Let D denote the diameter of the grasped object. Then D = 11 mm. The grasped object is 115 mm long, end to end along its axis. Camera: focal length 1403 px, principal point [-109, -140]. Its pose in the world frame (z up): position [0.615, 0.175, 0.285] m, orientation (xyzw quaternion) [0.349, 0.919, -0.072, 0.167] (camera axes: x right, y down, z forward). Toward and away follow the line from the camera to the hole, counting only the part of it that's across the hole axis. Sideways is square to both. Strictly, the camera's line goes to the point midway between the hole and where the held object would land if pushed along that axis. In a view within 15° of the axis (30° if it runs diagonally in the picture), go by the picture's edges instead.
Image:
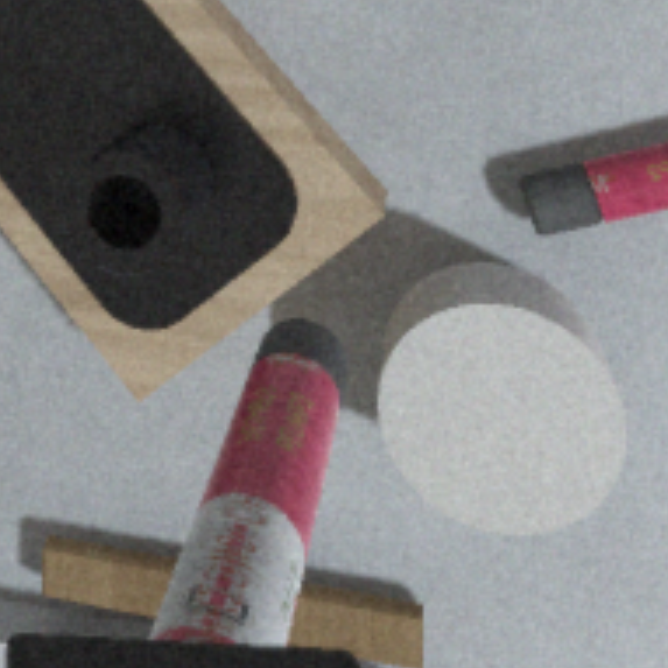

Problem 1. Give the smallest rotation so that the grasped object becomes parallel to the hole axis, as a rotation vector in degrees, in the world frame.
[3, -6, 0]

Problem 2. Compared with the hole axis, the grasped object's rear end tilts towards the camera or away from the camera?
Away

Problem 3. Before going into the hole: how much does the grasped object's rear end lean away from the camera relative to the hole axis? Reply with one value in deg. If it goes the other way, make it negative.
7

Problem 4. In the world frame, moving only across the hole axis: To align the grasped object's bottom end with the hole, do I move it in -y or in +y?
-y

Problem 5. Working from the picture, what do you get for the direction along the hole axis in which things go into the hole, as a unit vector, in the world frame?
[0.00, 0.00, -1.00]

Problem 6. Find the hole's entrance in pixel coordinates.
[123, 213]

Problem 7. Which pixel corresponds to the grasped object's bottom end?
[304, 357]

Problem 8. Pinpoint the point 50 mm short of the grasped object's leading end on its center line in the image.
[237, 578]

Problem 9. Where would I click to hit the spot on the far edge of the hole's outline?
[106, 244]

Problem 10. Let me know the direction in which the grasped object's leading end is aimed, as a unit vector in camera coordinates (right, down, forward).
[0.39, -0.09, 0.91]

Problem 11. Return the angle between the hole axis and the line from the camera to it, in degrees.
17°

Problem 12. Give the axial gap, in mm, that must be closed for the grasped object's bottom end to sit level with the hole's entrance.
44 mm

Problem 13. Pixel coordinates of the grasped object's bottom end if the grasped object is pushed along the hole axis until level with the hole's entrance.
[327, 268]

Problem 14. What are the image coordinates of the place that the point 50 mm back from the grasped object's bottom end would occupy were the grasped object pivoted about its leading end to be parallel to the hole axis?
[259, 525]
